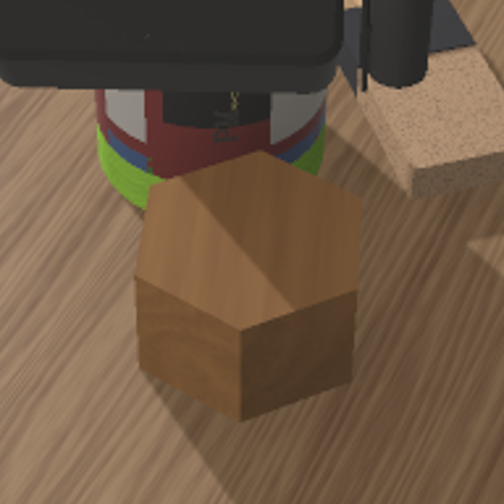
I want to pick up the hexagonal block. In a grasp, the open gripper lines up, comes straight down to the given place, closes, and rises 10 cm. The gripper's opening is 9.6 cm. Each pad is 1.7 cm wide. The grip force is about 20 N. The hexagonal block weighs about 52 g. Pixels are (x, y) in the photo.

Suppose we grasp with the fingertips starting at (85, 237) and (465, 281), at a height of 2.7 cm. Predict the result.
It's held firmly, and lifts cleanly.
